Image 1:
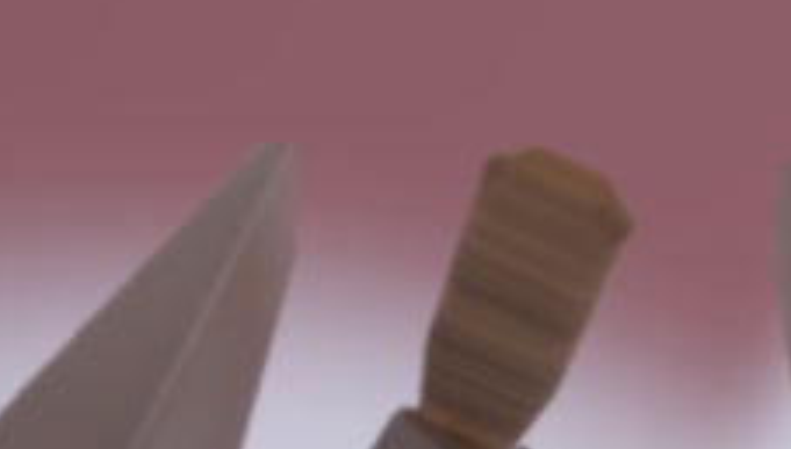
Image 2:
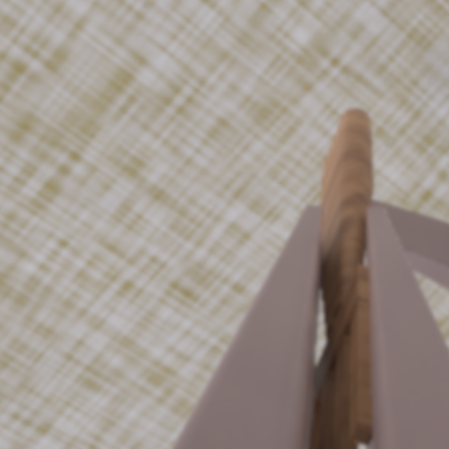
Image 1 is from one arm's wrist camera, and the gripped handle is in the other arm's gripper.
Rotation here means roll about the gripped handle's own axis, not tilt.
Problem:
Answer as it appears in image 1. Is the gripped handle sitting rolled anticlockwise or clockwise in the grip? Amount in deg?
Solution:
18° anticlockwise

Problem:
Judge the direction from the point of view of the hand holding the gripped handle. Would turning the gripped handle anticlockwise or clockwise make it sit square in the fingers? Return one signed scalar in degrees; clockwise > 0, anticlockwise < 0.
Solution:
-18

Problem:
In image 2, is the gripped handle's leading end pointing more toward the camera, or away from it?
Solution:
Away

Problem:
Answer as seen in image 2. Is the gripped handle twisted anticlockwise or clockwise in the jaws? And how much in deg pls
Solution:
18° clockwise

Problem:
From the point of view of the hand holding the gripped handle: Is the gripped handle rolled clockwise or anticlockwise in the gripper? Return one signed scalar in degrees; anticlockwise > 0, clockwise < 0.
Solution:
-18
